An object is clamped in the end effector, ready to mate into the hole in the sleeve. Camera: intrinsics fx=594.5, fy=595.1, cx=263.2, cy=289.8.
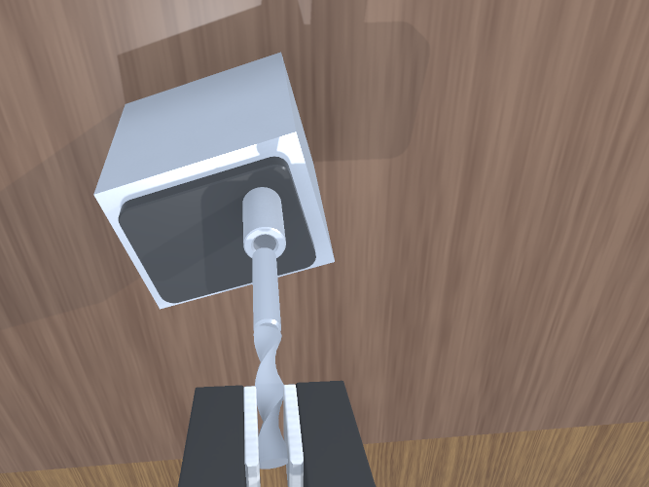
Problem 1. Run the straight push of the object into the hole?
Not yet. Shift the object 5 mm further from the camera. Then guide it straight in.

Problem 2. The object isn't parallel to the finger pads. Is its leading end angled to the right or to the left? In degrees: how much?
1° right
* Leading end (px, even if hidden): [264, 256]
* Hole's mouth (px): [264, 245]
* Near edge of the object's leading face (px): [263, 248]
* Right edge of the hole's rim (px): [276, 244]
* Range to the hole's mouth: 17.6 cm
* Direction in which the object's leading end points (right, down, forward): [-0.03, -0.64, 0.77]
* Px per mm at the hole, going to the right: 3.4

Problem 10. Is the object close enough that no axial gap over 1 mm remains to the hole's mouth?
No
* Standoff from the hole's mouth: 12 mm
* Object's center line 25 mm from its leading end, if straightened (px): [268, 317]
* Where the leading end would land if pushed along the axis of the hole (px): [262, 232]
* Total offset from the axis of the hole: 5 mm
